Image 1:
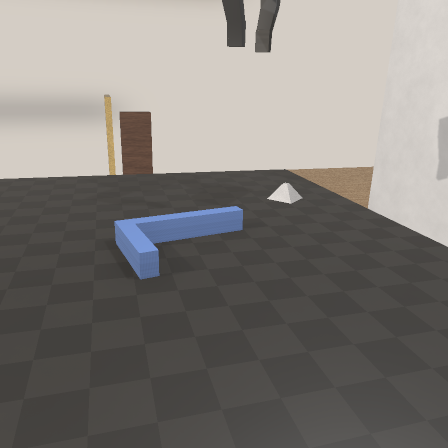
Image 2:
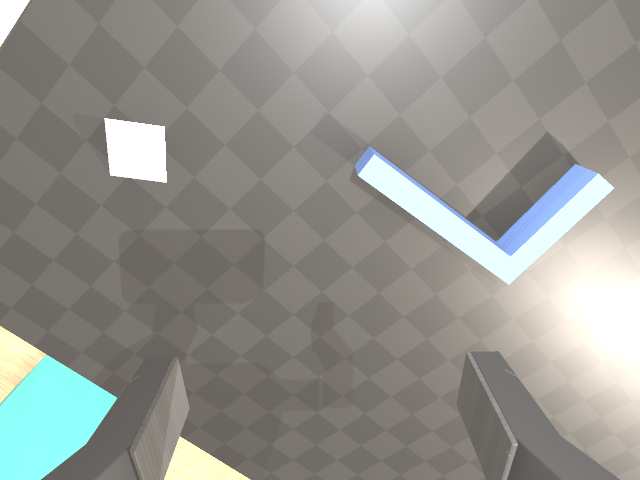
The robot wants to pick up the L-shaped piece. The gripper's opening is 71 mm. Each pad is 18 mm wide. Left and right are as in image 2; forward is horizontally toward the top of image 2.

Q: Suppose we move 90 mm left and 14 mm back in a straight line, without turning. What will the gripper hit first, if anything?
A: Nothing
